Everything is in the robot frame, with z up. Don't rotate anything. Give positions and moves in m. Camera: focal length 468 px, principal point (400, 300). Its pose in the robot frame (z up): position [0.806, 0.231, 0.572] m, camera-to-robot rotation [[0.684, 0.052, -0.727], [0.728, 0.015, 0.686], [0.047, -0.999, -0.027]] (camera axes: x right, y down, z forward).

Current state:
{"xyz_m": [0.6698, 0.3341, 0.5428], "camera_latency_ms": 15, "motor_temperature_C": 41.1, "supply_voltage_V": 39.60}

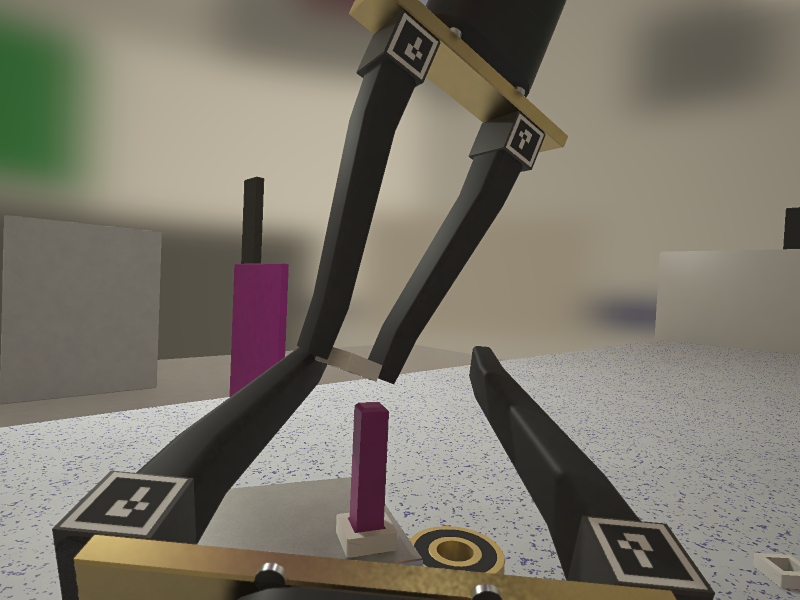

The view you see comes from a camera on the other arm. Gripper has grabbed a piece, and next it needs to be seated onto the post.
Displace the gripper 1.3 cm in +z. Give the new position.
[0.6698, 0.3341, 0.5558]
